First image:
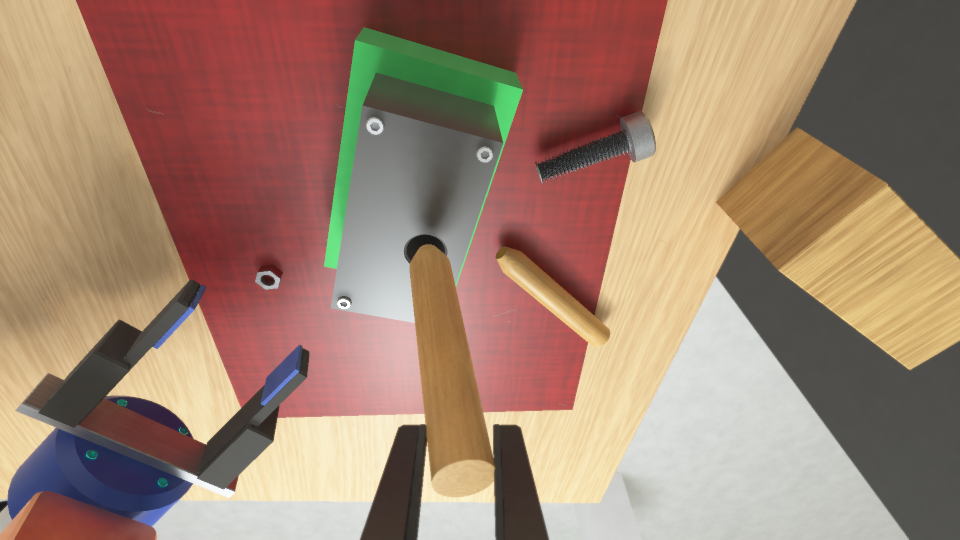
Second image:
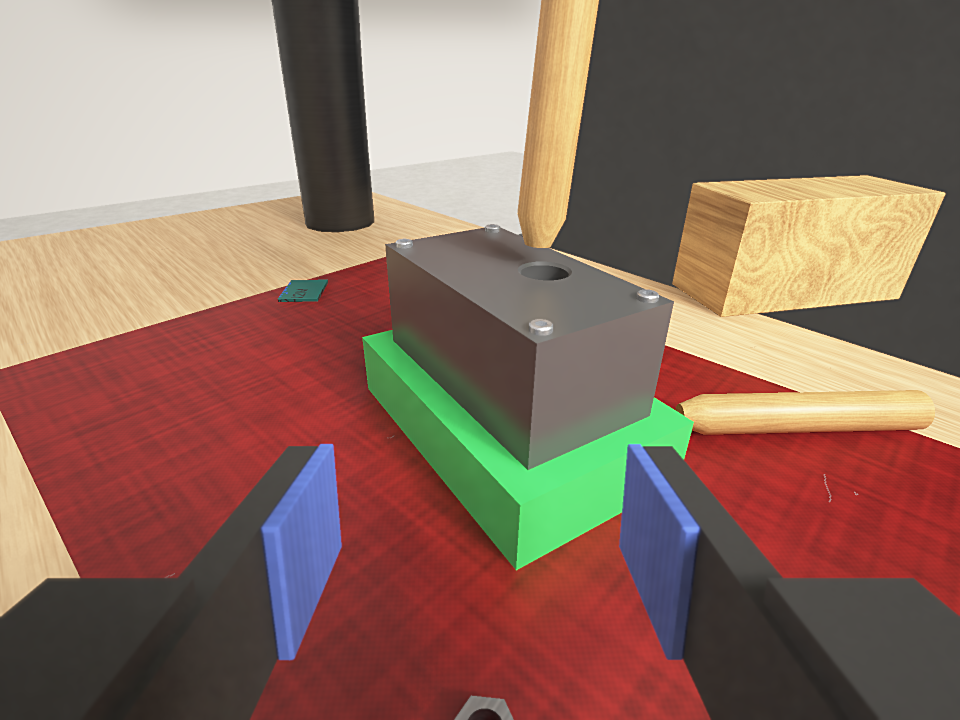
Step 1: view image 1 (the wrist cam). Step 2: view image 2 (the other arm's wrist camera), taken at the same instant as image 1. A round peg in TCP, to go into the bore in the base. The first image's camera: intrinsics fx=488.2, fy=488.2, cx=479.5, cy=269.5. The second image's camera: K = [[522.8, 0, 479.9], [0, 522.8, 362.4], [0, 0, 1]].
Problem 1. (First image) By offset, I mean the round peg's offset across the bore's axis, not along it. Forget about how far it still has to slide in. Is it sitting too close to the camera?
Yes
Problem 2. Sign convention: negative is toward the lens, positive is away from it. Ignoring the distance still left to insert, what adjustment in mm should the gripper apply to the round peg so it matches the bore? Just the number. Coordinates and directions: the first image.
4.7
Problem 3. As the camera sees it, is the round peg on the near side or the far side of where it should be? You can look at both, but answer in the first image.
the near side
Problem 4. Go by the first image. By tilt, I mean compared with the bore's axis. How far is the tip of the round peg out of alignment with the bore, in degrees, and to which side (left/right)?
7 degrees, left
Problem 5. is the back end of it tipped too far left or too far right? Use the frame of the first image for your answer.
right
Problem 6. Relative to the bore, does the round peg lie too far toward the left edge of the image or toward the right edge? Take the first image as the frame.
It lies too far toward the right edge.
